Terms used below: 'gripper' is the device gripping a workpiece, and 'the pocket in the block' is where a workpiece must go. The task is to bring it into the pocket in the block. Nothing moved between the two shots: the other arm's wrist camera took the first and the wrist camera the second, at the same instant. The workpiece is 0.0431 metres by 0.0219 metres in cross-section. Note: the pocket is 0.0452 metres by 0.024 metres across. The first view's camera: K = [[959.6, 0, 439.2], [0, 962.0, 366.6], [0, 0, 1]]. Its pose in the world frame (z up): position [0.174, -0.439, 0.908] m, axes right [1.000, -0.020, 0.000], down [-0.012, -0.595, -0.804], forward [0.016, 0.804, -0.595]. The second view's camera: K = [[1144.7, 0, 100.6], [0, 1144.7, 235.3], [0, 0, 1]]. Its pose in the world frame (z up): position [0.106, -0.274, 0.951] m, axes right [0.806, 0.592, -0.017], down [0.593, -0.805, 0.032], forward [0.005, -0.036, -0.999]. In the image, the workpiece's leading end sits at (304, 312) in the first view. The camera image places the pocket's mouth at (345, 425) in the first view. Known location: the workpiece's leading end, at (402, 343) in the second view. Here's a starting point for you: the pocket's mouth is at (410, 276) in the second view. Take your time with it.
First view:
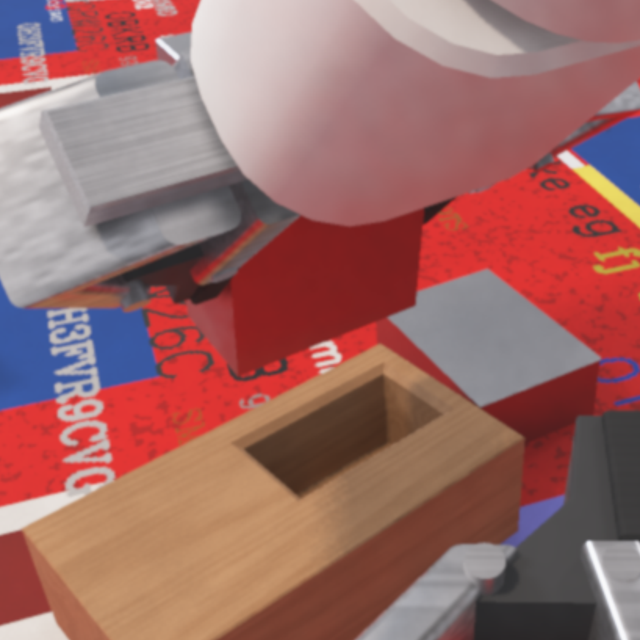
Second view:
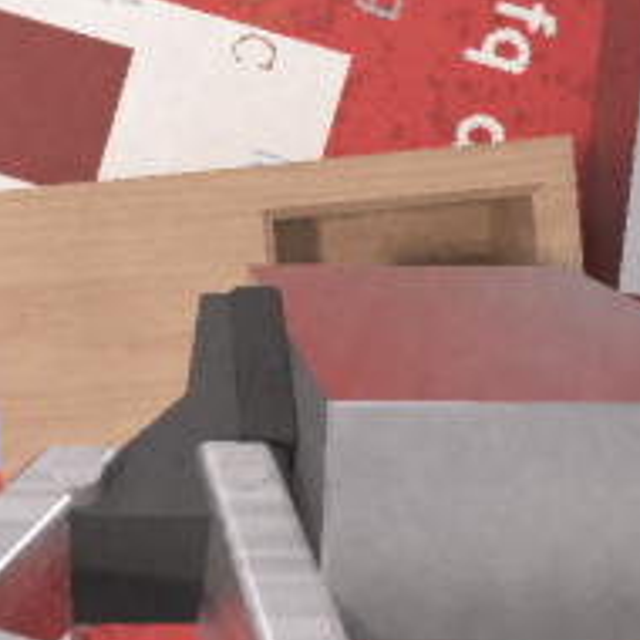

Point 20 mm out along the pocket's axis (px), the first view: (340, 360)
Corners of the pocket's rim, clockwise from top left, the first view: (241, 442), (383, 367), (443, 408), (300, 493)
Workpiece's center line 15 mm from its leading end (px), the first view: (303, 255)
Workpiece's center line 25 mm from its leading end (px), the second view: (455, 399)
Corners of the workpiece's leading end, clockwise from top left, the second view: (249, 267), (562, 269), (551, 418), (245, 415)
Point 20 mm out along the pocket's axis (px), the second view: (443, 284)
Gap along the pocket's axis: 42 mm
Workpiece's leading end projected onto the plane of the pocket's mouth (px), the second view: (342, 313)
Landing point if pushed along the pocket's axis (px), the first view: (318, 458)
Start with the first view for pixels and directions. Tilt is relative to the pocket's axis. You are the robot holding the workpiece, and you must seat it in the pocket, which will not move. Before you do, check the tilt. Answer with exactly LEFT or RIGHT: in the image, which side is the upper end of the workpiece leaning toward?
RIGHT
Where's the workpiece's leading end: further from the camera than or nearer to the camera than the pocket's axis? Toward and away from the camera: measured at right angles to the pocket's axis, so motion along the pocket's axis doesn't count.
Nearer
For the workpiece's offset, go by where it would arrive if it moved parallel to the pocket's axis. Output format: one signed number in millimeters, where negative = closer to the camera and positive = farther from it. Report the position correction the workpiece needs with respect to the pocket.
11
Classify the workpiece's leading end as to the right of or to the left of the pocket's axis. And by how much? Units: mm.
Left, 7 mm
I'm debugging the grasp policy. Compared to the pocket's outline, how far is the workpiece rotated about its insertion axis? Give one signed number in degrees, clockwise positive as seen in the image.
5.9°
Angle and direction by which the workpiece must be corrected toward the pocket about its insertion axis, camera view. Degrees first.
5.9° counterclockwise
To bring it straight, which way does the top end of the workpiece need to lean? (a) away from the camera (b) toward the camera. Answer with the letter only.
a
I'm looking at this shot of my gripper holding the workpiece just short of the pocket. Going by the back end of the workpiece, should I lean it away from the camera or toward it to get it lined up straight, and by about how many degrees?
Away from the camera, 6.6°
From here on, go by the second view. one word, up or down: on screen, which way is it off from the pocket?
down
